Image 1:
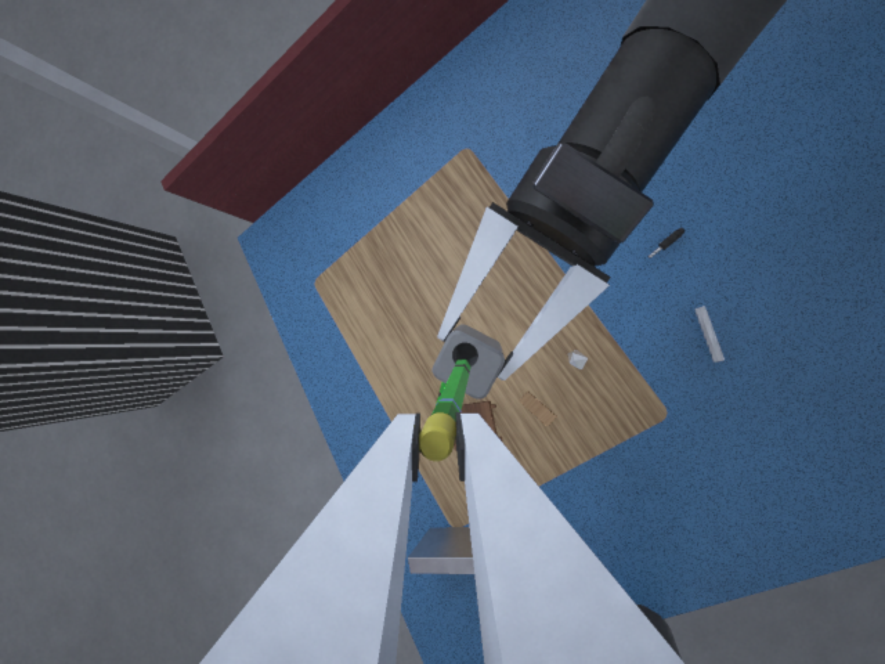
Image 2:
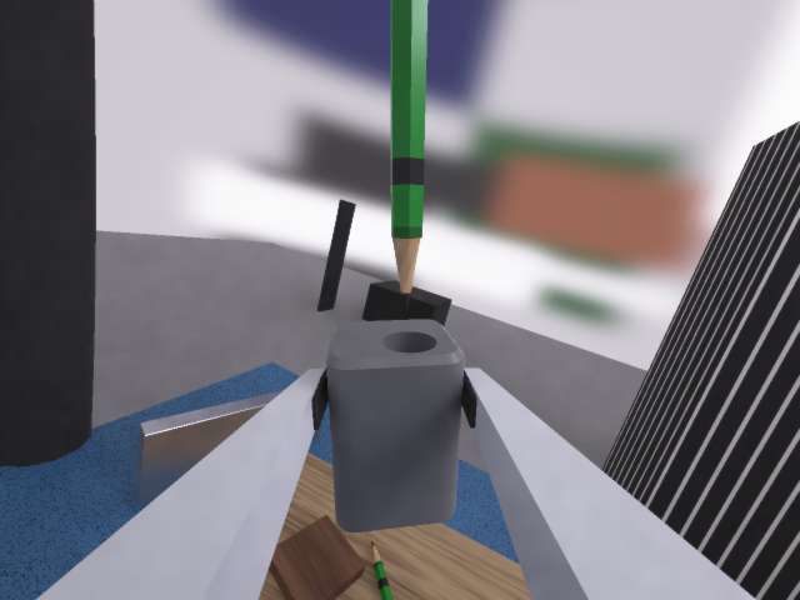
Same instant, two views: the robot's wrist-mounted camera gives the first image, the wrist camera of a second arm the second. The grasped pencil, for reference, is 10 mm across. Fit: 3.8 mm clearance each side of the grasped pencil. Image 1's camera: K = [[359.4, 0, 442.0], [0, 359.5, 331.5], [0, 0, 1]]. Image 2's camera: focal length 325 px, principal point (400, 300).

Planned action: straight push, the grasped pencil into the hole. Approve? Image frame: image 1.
Yes. It's lined up and straight, so push it straight in.
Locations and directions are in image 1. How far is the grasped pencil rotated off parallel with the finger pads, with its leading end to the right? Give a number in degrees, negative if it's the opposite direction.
+7.8
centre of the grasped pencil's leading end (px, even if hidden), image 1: (464, 360)
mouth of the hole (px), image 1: (465, 355)
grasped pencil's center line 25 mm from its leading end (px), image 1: (462, 368)
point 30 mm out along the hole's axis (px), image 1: (462, 363)
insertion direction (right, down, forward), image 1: [0.12, -0.09, 0.99]
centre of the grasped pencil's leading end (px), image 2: (405, 309)
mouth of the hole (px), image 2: (409, 341)
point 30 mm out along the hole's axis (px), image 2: (410, 246)
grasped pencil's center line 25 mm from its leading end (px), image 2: (406, 227)
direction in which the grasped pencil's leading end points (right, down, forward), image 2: [0.00, 0.96, 0.26]
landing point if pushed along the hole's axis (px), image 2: (405, 340)
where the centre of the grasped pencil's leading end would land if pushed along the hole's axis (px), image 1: (465, 357)
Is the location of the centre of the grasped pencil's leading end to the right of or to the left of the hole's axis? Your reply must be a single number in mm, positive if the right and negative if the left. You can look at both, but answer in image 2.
-1.3
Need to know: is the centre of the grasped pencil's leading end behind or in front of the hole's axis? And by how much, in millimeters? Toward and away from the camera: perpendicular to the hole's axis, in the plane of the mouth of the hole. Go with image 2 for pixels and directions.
behind, 1.1 mm
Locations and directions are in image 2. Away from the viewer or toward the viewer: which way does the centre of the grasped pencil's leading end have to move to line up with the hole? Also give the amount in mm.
toward, 1.1 mm
